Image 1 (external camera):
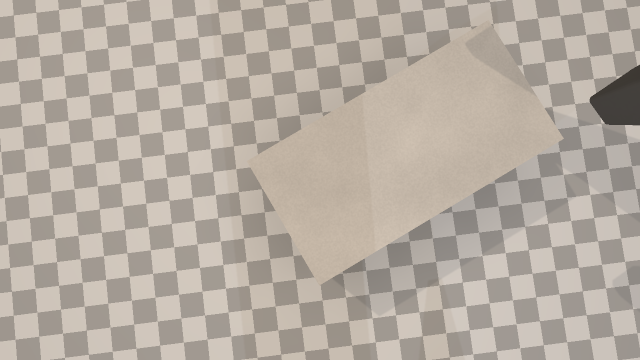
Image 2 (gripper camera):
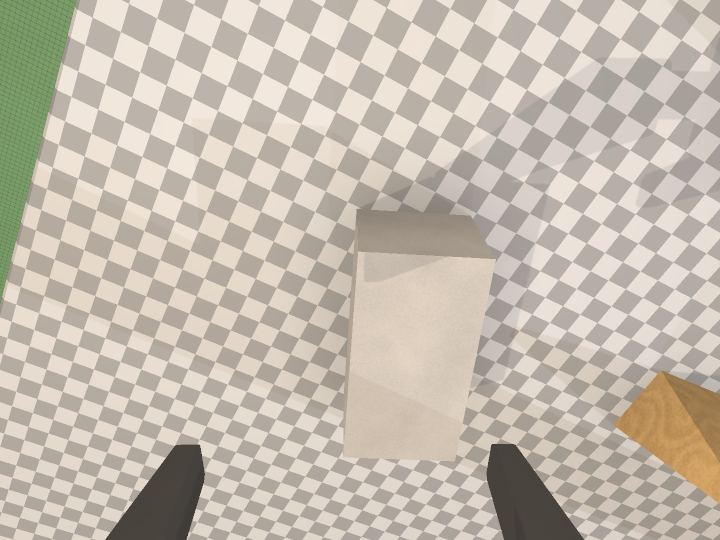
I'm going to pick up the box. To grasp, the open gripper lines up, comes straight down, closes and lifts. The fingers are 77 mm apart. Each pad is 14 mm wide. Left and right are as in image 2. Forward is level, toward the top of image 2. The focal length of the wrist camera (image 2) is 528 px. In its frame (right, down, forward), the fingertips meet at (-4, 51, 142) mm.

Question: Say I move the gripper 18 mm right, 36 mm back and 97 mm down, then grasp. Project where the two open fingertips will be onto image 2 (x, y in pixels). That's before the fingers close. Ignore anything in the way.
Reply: (303, 355) and (469, 355)

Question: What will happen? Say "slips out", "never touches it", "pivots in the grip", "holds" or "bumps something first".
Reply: holds

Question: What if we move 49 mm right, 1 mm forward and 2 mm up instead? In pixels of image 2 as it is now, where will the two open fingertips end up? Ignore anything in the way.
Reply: (384, 460) and (670, 459)

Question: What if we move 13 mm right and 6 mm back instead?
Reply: (253, 475) and (533, 475)
